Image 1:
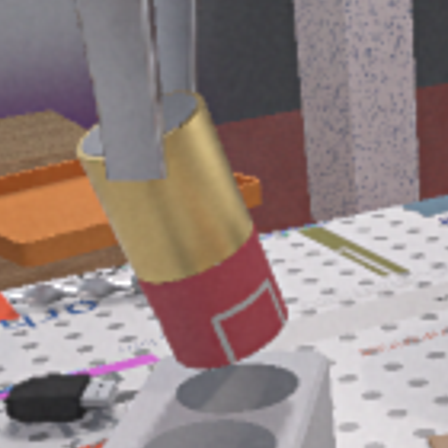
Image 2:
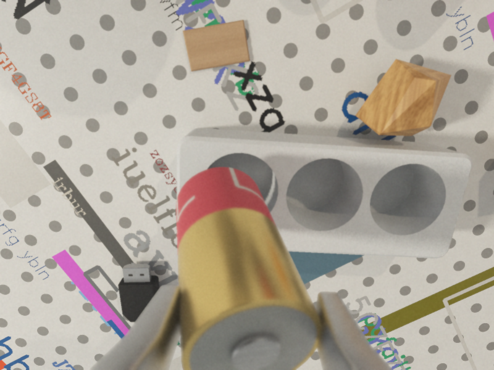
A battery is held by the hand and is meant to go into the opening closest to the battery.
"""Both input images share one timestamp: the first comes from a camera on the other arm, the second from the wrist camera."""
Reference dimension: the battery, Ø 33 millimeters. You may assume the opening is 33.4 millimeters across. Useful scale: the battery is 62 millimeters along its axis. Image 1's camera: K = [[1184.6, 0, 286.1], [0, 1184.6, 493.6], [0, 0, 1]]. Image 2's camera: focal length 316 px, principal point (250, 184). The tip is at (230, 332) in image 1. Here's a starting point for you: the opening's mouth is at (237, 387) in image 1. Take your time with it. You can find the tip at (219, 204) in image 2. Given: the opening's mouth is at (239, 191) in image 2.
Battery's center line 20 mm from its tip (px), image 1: (203, 269)
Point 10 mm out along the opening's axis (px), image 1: (232, 352)
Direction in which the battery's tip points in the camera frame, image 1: [0.33, 0.73, 0.59]
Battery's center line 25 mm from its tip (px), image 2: (229, 246)
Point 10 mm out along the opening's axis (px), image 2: (239, 198)
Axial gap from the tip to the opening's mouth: 13 mm
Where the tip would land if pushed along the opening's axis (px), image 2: (221, 193)
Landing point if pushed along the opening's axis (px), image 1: (236, 376)
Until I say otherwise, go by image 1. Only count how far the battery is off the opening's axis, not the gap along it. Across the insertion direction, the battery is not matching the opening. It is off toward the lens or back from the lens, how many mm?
Back from the lens, 8 mm.
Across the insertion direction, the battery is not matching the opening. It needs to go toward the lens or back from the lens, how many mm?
Toward the lens, 8 mm.
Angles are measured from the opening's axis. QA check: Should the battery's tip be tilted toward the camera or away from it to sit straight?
The tip should be tilted 9° toward the camera.
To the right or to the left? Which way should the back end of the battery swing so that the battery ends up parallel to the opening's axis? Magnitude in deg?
15° right
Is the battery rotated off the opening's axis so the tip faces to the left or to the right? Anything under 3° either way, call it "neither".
Right
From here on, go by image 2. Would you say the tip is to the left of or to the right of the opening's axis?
Left
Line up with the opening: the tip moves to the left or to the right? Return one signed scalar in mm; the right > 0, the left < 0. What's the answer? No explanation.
8
